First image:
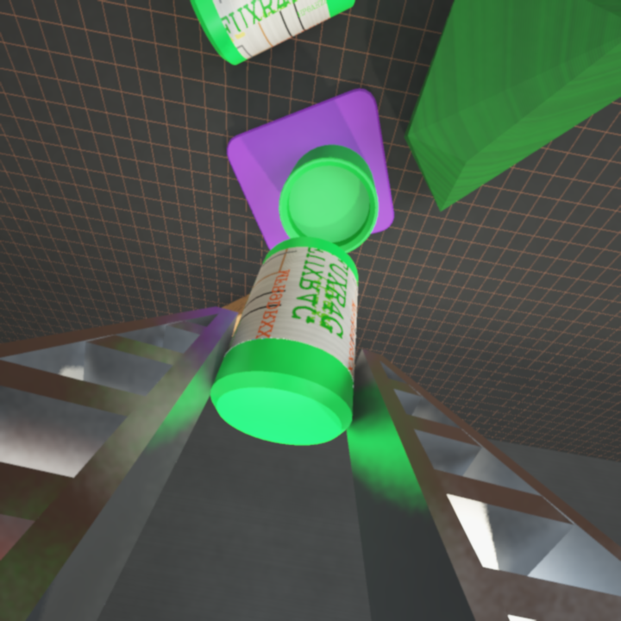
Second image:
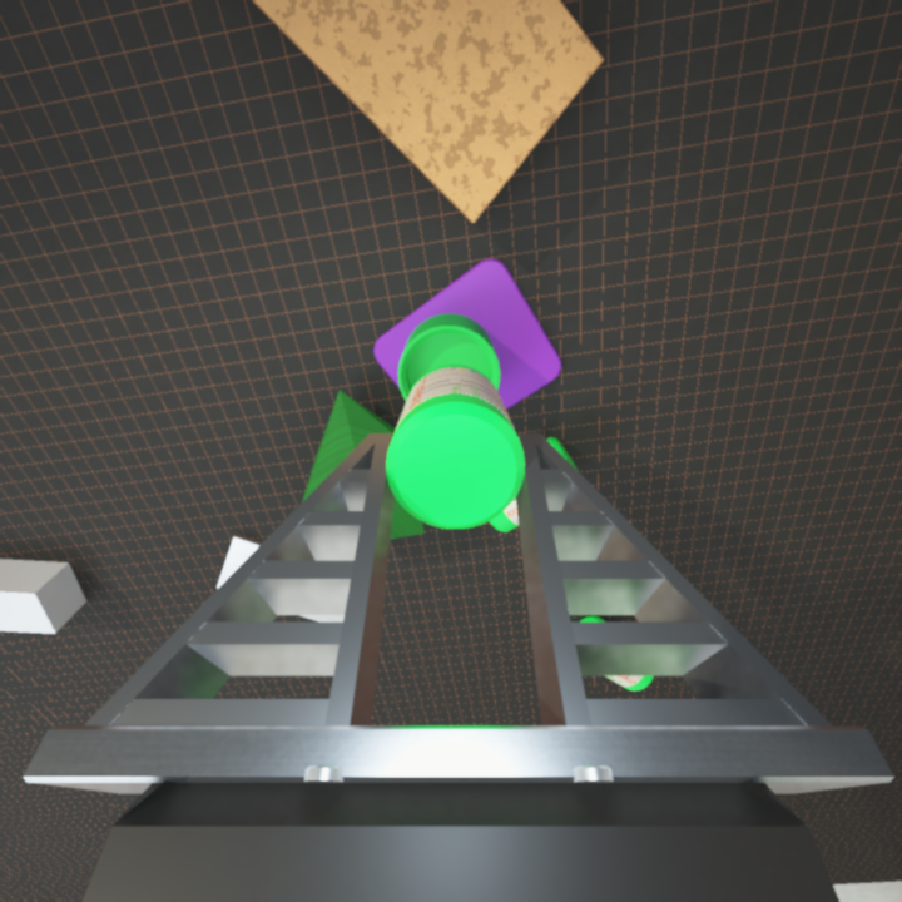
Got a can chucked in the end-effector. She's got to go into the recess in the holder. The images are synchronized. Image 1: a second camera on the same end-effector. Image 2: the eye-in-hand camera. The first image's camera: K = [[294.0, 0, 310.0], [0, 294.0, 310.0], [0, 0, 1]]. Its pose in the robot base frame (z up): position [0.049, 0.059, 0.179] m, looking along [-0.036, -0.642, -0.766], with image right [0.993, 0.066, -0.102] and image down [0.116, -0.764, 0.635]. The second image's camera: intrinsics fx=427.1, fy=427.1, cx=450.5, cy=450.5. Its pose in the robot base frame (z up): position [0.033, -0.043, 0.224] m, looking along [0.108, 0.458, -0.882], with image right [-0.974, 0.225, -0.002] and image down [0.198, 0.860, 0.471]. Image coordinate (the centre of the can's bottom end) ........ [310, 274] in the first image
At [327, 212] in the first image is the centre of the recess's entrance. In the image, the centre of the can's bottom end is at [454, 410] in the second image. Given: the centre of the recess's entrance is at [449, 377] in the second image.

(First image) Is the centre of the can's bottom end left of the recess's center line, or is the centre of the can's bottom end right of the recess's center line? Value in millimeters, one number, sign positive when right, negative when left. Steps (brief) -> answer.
Leading end at [310, 274], recess at [327, 212]
Gap along the axis ≈ 43.6 mm
Pushed straight in, it lands at [320, 219]
Its miss has a component of 5.5 px left
Scale that way ≈ 2.35 px/mm
Offset = 5.5 / 2.35 = 2.3 mm
=> -2.3

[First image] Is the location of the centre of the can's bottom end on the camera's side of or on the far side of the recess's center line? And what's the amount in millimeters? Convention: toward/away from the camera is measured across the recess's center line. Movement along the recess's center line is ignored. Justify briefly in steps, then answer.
The first image: leading end at [310, 274], recess at [327, 212]
The second image: leading end at [454, 410], recess at [449, 377]
Let g be the gap along the axis, d the offset away from the first image's camera, and s the offset to the right in the first image
s ≈ -2.4 mm
In the first image it looks 19.1 mm out along the axis: 0.36 g + 0.93 d + 0.02 s = 19.1
In the second image it looks 10.1 mm out along the axis: 0.32 g - 0.93 d + 0.17 s = 10.1
Solving: g = 43.6 mm, d = 3.7 mm
=> far side, 3.7 mm

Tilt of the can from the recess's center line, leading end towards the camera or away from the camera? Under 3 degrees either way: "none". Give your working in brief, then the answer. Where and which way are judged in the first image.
If it were straight, the can would be seen about 33° from end-on
It's seen about 40° from end-on
Its back end leans 40 - 33 = 7° away from the camera, so its leading end points towards the camera
=> towards
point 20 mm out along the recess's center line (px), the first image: [324, 233]
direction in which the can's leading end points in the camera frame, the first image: [0.14, -0.71, 0.69]
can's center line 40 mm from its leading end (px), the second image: [455, 459]
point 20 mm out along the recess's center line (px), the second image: [448, 395]
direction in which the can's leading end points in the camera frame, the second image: [0.00, -0.37, 0.93]
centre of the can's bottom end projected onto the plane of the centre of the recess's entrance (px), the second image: [453, 368]

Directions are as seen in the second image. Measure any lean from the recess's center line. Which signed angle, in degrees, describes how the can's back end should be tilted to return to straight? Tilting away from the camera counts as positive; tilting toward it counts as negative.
+7°

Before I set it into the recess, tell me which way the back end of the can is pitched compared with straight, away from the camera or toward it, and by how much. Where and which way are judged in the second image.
Toward the camera by 7°
